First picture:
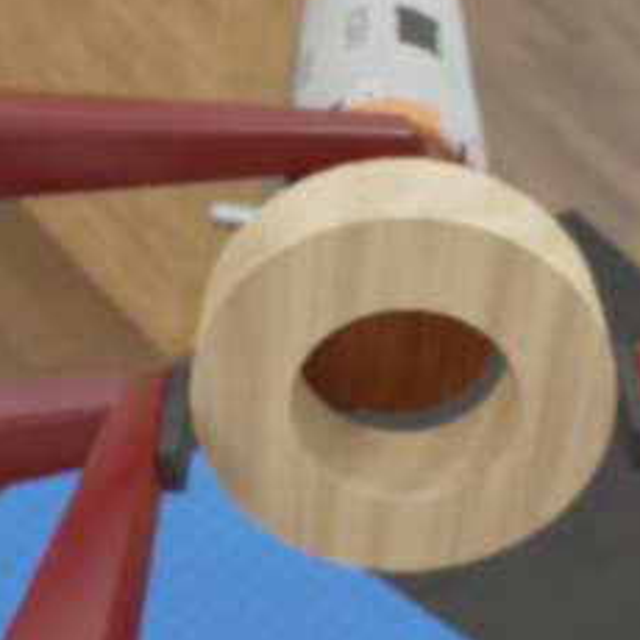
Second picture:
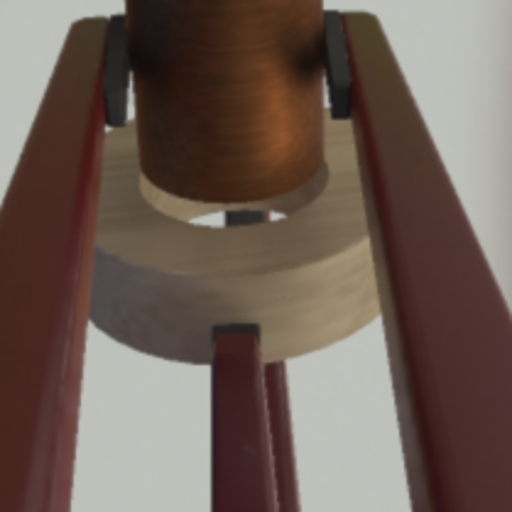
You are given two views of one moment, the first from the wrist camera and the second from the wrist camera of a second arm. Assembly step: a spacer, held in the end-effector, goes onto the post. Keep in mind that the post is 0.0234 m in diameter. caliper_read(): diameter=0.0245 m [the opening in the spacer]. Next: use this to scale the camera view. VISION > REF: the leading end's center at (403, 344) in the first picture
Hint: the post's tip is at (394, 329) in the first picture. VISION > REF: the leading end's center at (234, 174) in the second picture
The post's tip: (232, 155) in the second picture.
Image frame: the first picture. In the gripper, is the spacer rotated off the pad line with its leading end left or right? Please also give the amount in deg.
0°

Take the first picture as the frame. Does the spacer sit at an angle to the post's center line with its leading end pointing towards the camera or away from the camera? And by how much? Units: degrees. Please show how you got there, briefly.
If it were straight, the spacer would be seen about 32° from end-on
It's seen about 32° from end-on
Its tail end leans 32 - 32 = 0°
=> 0°

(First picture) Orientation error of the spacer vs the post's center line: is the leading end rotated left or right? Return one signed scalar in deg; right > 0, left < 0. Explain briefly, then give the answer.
Leading end at (403, 344)
10 mm back along its center line: (406, 393)
If it were straight, that would be at (405, 393)
The difference has a component of 0.3 px right
At about 9.39 px/mm, that's 0.3 / 9.39 = 0.0 mm
Its tail end leans asin(0.0 / 10) = 0° that way
=> 0
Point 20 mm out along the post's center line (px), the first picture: (398, 430)
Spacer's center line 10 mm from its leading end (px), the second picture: (238, 239)
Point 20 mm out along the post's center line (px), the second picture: (239, 283)
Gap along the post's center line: 3.4 mm
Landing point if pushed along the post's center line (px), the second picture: (233, 151)
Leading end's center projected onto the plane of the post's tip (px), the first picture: (402, 328)

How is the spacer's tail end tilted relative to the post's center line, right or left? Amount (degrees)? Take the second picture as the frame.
0°
